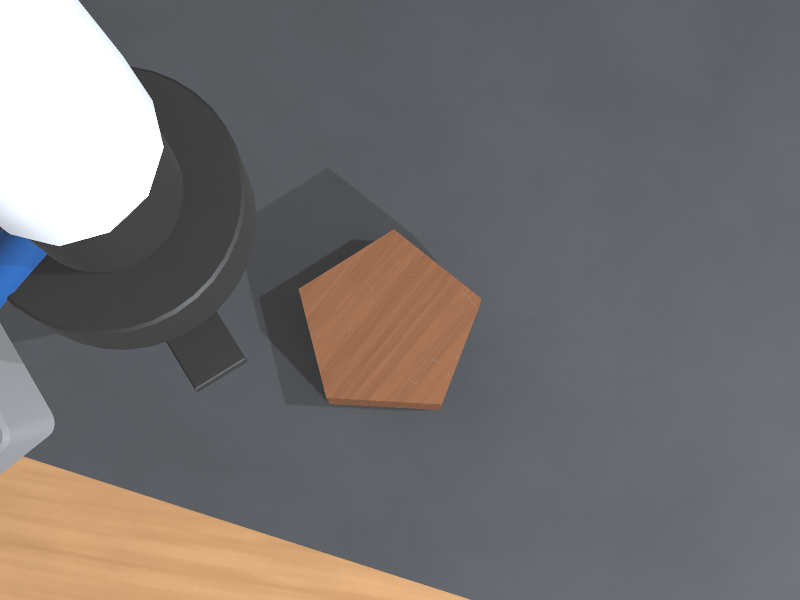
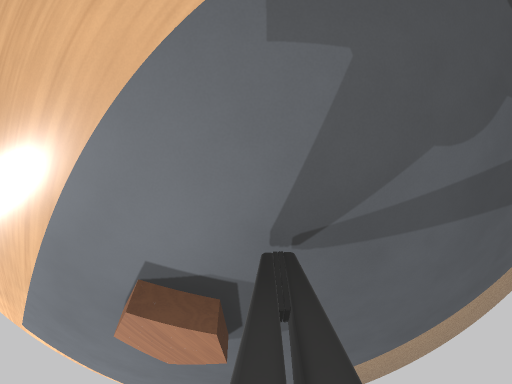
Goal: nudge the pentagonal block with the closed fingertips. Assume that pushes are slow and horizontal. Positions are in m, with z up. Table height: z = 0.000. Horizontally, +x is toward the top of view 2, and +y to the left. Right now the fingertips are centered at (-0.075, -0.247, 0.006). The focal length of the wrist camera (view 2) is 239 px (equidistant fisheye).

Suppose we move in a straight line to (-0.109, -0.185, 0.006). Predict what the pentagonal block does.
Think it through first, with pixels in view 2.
The push goes from (277, 258) to (149, 300).
In view 2, it goes mostly left.
The center of mass is at (172, 331). Projected to the push's height, it's at (173, 324).
The push's line passes above the center of mass.
Pushing left, above the center of mass, turns it counterclockwise.
Answer: It slides, and turns counterclockwise by about 25° (seen from above).

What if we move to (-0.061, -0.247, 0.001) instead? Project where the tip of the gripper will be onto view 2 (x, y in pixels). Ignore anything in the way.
(278, 221)
